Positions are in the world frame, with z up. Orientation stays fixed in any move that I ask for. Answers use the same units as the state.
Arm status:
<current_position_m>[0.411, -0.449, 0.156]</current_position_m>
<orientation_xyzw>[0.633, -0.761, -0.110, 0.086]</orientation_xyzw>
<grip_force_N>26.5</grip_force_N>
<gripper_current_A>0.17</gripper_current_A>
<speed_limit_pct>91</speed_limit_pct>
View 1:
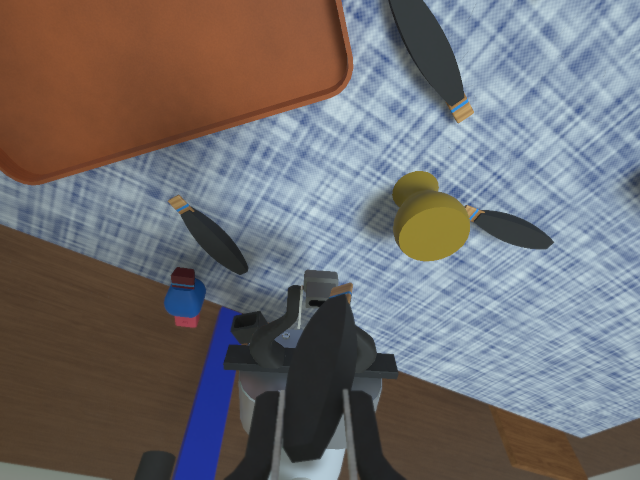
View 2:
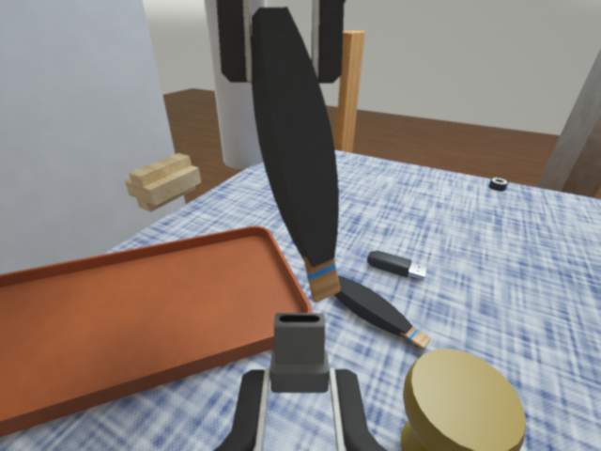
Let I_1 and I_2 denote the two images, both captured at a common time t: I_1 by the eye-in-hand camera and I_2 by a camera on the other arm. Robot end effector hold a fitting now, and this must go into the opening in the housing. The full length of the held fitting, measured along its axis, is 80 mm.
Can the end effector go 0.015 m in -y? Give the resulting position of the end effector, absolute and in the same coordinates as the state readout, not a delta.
[0.411, -0.464, 0.156]
